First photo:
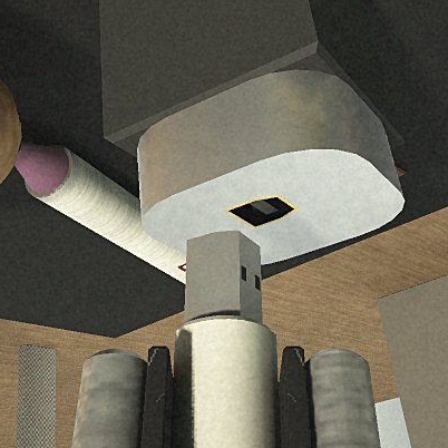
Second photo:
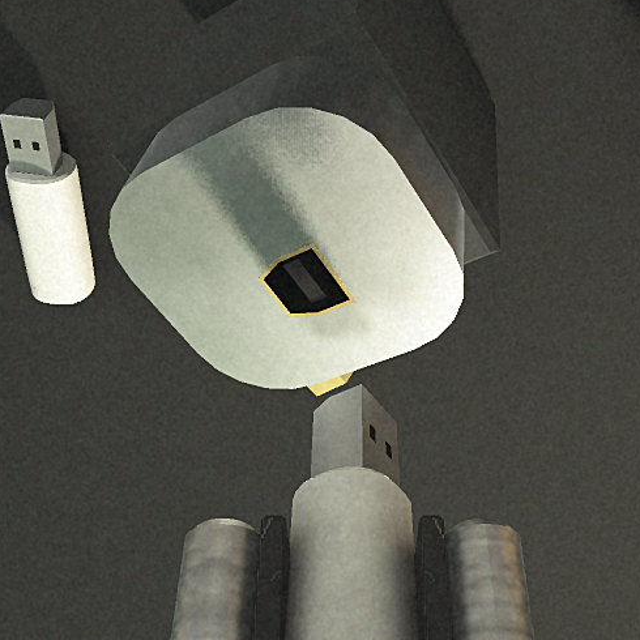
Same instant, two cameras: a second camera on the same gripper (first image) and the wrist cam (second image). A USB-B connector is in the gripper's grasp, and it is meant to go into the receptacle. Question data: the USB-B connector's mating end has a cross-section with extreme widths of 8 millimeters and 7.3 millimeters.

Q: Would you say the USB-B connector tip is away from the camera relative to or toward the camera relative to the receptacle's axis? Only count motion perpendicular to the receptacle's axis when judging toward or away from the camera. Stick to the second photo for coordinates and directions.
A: Away

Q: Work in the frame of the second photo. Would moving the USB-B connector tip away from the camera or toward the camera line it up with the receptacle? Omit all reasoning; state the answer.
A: Toward
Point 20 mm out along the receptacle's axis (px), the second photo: [270, 410]

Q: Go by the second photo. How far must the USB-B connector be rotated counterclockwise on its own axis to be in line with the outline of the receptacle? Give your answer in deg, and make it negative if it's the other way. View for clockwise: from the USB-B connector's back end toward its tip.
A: 0
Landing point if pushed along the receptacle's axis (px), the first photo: [218, 182]

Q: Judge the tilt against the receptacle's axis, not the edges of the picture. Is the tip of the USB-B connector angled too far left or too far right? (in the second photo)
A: Too far left

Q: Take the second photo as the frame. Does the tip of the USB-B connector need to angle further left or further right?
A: Further right
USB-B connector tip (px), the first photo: [226, 243]
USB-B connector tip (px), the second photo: [352, 412]
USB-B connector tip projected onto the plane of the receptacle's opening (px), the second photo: [361, 358]
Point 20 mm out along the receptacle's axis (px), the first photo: [284, 340]
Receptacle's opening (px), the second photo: [303, 285]

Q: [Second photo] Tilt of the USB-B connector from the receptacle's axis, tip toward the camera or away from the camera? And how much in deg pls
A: Toward, 2°
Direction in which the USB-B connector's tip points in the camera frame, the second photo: [0.00, -0.63, 0.77]
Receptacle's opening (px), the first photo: [263, 210]
